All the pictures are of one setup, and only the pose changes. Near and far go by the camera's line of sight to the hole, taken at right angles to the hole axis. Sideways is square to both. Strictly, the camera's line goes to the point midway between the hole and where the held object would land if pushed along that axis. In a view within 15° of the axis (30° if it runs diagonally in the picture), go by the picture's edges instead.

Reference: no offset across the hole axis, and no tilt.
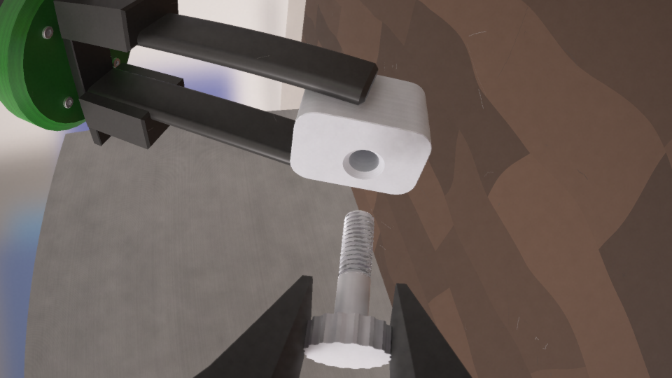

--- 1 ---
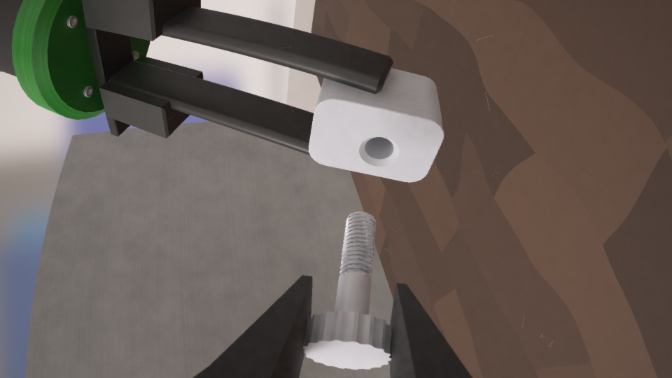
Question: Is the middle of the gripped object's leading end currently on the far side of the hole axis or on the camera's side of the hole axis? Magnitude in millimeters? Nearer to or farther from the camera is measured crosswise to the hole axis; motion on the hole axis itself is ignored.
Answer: far side, 0.6 mm
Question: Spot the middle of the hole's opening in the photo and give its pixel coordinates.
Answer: [379, 151]
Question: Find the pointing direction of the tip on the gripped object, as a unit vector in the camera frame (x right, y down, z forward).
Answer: [0.12, -0.72, 0.68]
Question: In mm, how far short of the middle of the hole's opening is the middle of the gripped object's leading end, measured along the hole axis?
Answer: 27.4 mm

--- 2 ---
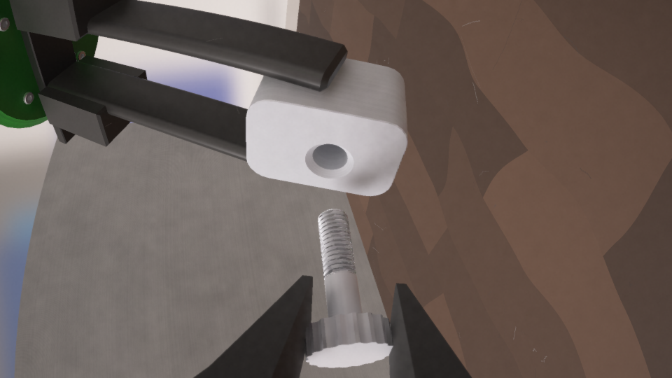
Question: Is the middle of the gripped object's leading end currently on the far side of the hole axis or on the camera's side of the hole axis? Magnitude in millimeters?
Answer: far side, 11.0 mm
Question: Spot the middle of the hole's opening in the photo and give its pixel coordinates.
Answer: [329, 161]
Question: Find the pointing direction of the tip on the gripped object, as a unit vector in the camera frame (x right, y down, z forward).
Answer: [-0.11, -0.76, 0.65]
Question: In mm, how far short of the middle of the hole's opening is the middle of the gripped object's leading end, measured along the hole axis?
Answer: 9.1 mm

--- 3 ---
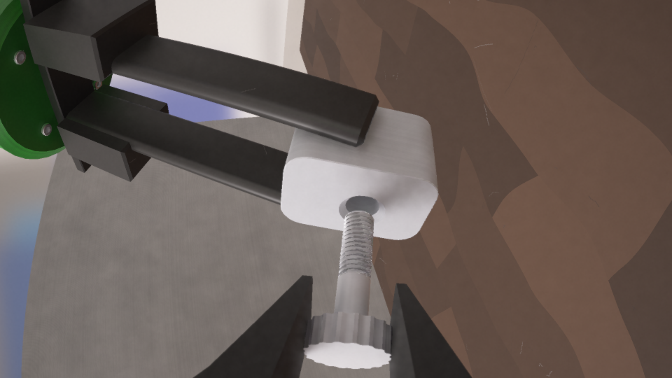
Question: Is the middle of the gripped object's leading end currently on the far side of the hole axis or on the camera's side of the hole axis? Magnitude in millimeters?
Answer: 0.0 mm
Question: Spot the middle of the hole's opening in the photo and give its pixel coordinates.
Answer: [362, 211]
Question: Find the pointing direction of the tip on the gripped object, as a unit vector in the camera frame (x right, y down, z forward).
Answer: [0.10, -0.74, 0.67]
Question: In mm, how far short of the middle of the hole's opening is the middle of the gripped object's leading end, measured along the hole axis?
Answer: 2.7 mm

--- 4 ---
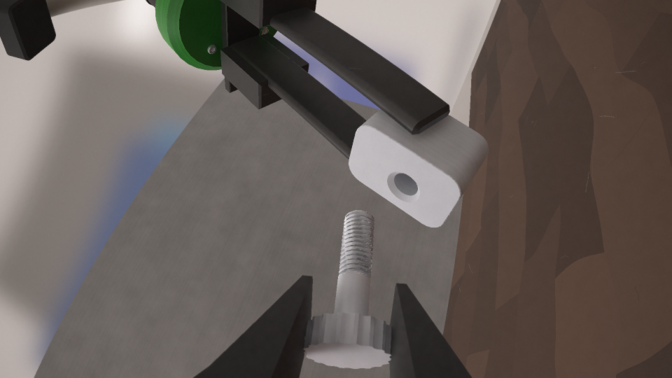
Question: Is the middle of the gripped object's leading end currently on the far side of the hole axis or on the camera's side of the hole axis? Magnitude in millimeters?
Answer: camera's side, 12.3 mm
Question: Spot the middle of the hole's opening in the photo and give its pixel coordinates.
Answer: [403, 187]
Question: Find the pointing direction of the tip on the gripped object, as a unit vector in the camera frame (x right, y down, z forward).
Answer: [0.10, -0.74, 0.66]
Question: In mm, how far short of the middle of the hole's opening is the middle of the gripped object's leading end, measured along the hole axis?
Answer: 28.4 mm

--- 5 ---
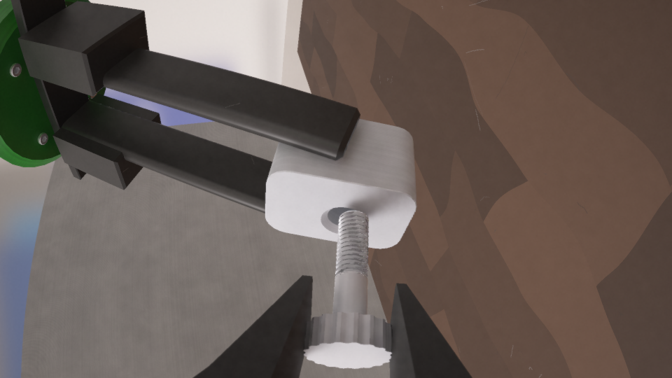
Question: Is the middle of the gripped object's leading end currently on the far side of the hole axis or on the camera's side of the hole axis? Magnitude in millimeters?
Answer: camera's side, 4.5 mm
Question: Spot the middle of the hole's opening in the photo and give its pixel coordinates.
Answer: [343, 221]
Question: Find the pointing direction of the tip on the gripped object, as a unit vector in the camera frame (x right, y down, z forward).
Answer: [0.06, -0.74, 0.67]
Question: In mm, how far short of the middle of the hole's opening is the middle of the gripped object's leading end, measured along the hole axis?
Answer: 2.1 mm
